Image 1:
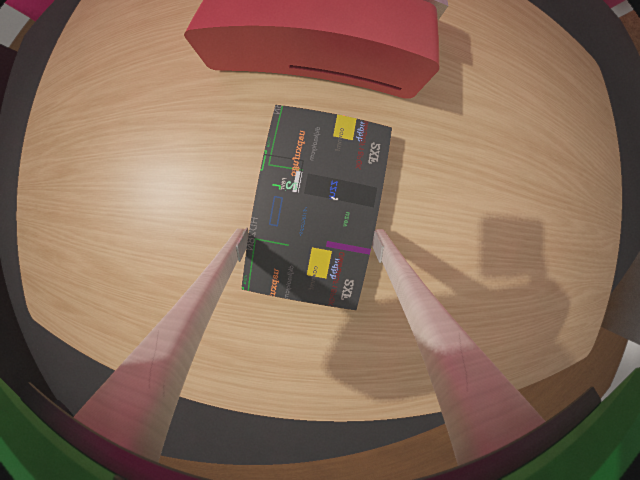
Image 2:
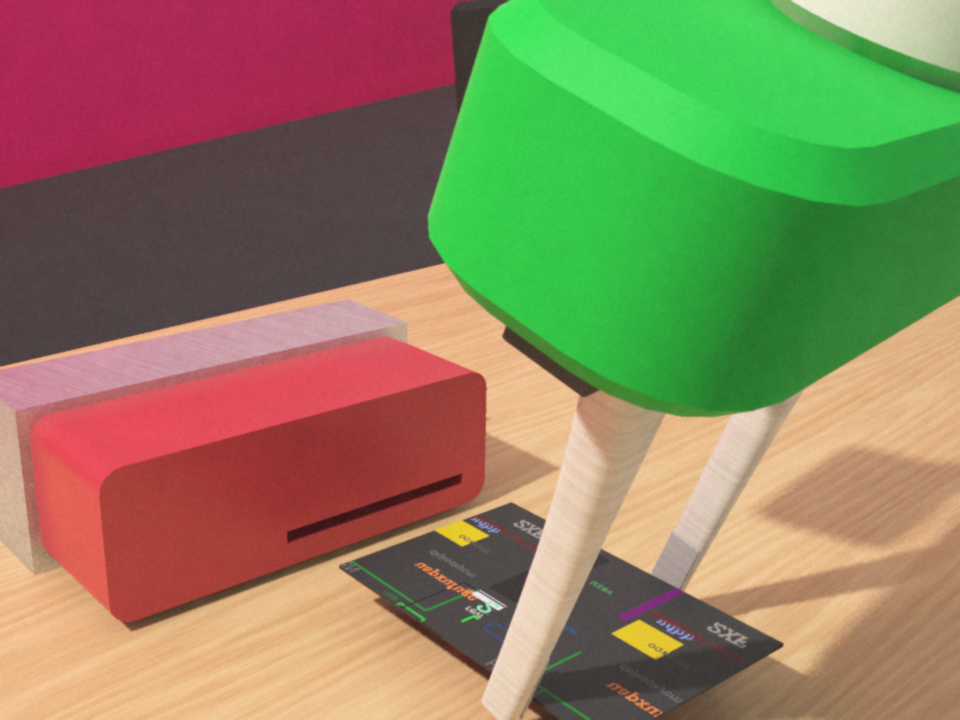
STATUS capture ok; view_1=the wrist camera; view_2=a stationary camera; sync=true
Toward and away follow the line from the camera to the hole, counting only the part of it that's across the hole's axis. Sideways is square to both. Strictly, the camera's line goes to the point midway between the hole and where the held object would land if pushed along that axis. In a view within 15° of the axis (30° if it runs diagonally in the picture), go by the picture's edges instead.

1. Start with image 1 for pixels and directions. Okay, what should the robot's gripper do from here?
Shift the gripped component 2 mm right and 2 mm to the far side. Then push it straight in.
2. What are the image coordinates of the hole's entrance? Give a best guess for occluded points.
[345, 75]
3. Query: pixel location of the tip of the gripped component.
[334, 113]
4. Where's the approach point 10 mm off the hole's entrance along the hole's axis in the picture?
[342, 91]
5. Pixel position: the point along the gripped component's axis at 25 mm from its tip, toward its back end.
[324, 166]
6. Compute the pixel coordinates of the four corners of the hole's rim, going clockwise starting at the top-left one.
[288, 64], [402, 88], [399, 91], [288, 68]
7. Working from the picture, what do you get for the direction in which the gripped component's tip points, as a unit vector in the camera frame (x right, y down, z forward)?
[0.19, -0.98, -0.09]
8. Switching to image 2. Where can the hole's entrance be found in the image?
[379, 506]
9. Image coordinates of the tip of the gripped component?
[429, 533]
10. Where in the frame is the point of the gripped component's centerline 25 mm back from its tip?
[496, 572]
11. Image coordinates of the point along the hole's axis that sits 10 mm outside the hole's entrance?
[402, 520]
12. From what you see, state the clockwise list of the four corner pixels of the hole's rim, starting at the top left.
[286, 531], [461, 473], [461, 484], [287, 543]
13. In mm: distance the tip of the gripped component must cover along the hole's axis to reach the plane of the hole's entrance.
24 mm
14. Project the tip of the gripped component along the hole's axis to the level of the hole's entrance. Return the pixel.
[373, 500]
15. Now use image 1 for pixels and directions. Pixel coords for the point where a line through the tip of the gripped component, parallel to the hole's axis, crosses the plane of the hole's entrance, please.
[342, 72]
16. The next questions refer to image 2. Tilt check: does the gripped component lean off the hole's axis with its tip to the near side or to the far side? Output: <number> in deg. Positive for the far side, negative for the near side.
0
